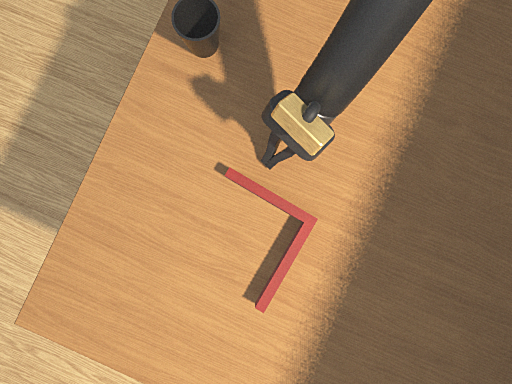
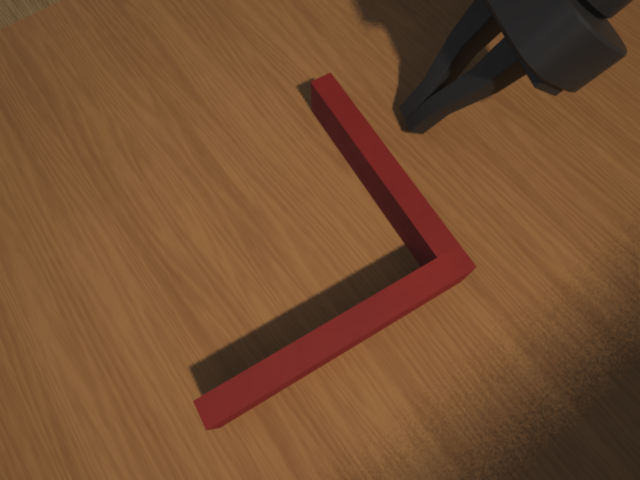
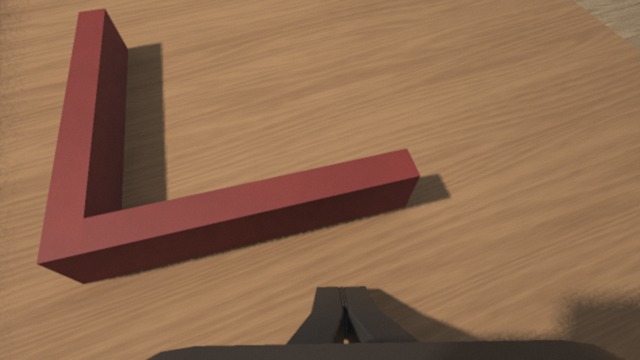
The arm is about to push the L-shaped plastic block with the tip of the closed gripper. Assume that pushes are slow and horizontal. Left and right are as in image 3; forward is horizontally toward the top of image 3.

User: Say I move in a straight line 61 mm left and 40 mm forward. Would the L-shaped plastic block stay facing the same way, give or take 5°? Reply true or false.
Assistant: true
